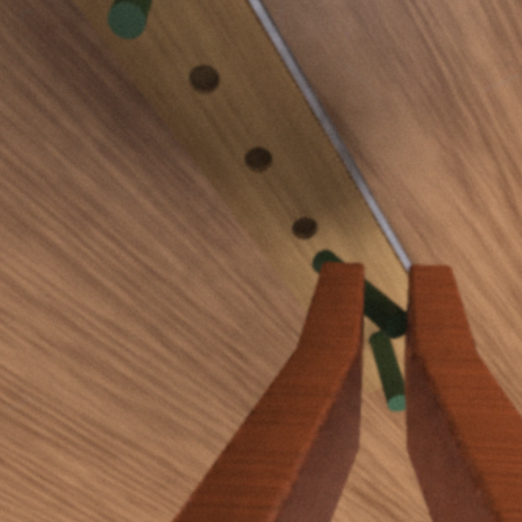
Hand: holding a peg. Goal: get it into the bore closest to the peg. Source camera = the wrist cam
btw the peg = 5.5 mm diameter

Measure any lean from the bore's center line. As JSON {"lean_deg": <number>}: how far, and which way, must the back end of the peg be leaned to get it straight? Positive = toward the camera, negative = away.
{"lean_deg": -5}
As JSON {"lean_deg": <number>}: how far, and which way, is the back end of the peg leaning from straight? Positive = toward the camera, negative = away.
{"lean_deg": 5}
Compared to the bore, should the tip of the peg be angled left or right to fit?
Right.
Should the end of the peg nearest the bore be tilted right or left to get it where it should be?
right
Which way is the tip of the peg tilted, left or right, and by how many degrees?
Left, 21 degrees
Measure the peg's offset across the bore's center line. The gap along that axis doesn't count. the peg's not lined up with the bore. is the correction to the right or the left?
to the left
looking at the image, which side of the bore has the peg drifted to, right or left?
right
